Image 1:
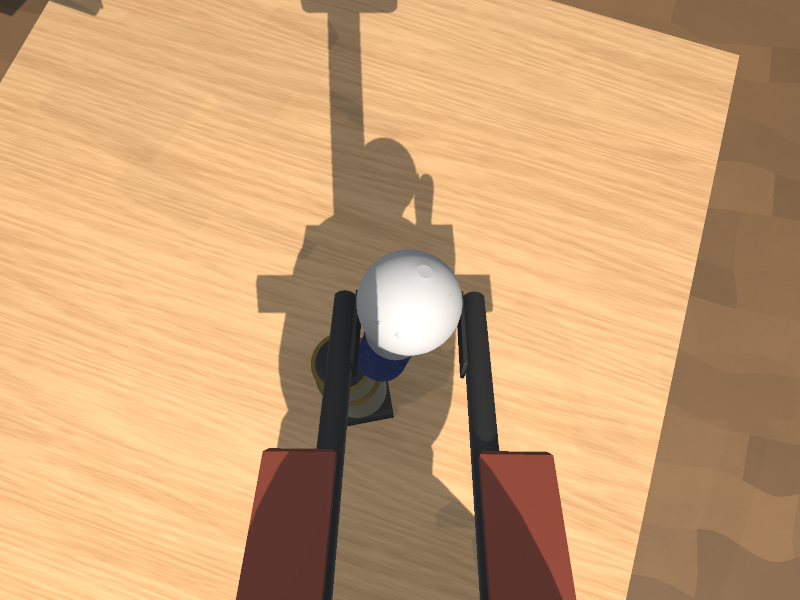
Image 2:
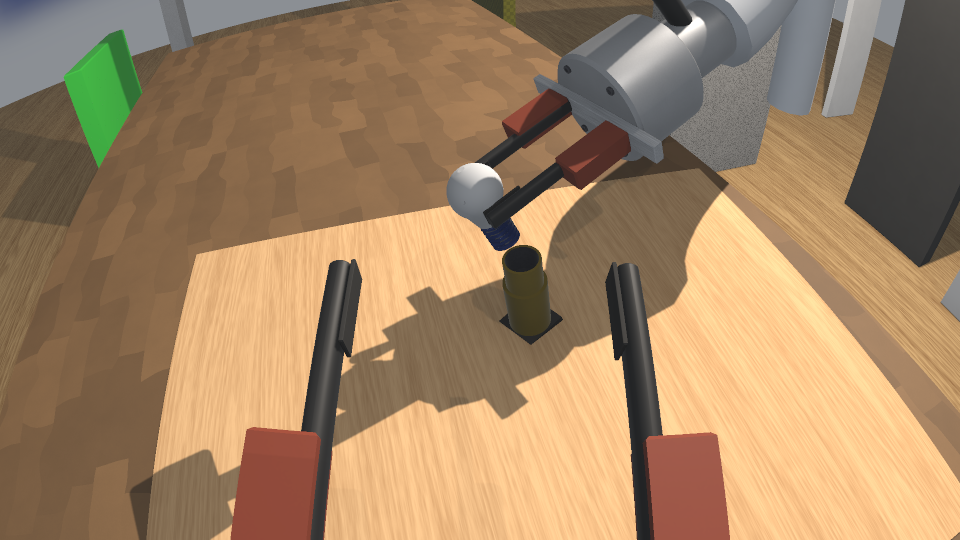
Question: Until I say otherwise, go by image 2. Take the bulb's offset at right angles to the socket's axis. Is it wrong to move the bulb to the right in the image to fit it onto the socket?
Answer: No

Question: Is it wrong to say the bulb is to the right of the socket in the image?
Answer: Yes

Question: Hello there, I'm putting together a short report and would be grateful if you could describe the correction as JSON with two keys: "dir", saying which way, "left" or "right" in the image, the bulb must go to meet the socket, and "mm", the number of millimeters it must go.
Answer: {"dir": "right", "mm": 6}

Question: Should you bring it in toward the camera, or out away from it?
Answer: In toward the camera

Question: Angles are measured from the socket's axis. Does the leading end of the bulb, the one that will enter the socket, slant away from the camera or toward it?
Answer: toward

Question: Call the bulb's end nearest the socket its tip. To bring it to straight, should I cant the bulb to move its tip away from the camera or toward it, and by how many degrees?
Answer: Tip away from the camera, 8.2°

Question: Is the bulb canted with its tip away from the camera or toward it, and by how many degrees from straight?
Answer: Tip toward the camera, 8.2°

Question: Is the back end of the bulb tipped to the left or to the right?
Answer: left
